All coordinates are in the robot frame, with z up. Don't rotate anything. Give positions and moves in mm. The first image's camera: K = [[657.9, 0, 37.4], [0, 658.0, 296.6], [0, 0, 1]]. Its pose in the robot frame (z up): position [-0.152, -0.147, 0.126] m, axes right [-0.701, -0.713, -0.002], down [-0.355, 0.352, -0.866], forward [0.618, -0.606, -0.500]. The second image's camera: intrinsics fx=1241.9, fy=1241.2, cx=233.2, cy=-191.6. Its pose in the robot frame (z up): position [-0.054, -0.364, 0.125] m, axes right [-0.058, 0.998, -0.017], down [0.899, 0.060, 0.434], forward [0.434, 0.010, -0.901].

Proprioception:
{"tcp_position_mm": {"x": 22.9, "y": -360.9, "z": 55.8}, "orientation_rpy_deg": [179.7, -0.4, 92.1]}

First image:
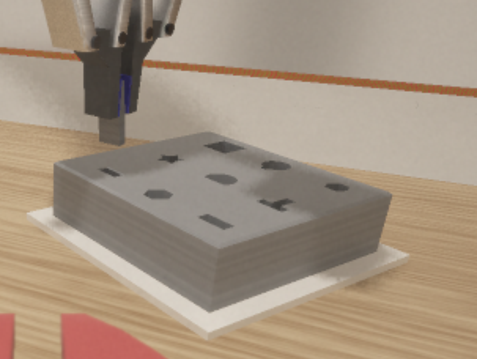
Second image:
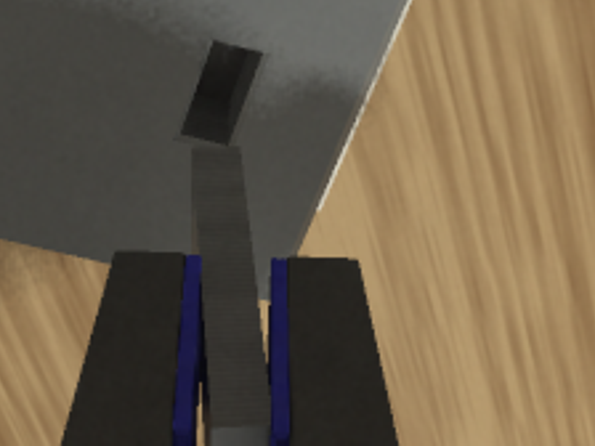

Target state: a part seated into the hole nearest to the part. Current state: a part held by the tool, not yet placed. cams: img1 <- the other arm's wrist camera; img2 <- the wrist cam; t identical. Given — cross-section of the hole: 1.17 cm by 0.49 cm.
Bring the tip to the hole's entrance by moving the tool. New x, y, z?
{"x": 22.7, "y": -360.8, "z": 43.0}

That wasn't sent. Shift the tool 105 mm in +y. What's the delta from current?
{"x": 0.0, "y": 105.0, "z": 0.0}
